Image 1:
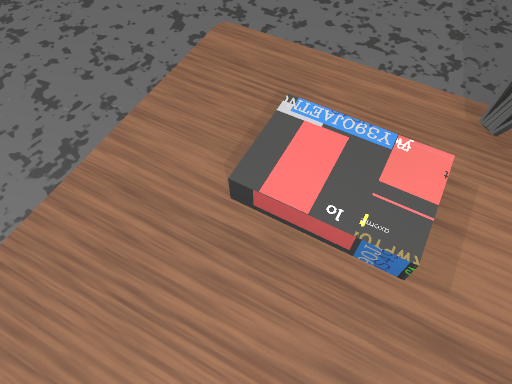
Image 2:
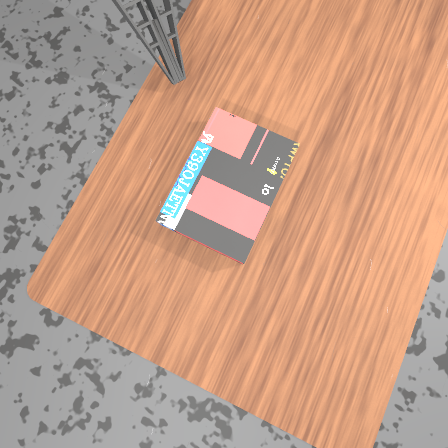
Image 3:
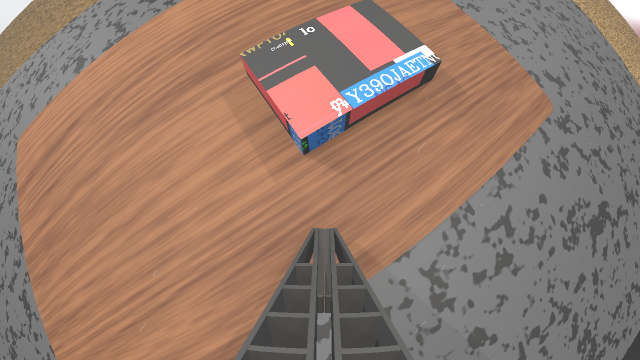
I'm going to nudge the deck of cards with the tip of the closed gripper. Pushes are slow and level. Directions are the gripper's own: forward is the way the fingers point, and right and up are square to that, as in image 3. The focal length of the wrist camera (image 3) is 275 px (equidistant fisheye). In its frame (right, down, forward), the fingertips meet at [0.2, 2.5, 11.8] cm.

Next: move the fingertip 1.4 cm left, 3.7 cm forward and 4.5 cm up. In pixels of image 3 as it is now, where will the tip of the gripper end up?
[295, 118]

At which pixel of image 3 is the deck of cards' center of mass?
[341, 62]

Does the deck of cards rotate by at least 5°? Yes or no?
Yes
